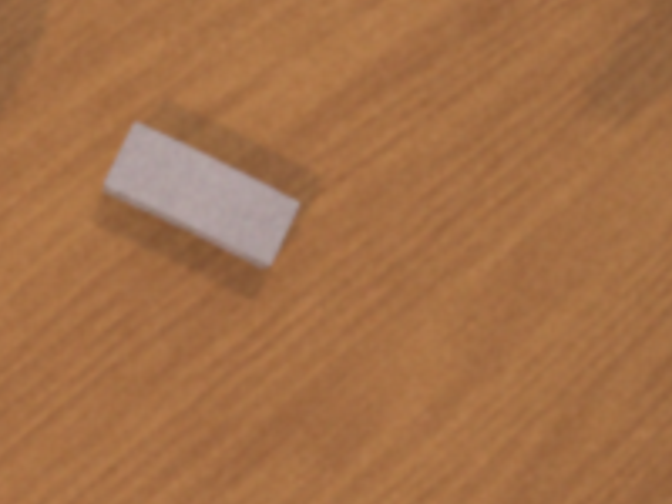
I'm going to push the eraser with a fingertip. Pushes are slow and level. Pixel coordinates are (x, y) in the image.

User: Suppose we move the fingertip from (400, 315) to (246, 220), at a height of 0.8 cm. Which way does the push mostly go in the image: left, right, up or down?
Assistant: left

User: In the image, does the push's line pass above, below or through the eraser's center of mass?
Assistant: Through it

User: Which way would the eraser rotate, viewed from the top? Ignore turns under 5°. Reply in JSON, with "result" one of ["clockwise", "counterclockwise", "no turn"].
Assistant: {"result": "no turn"}
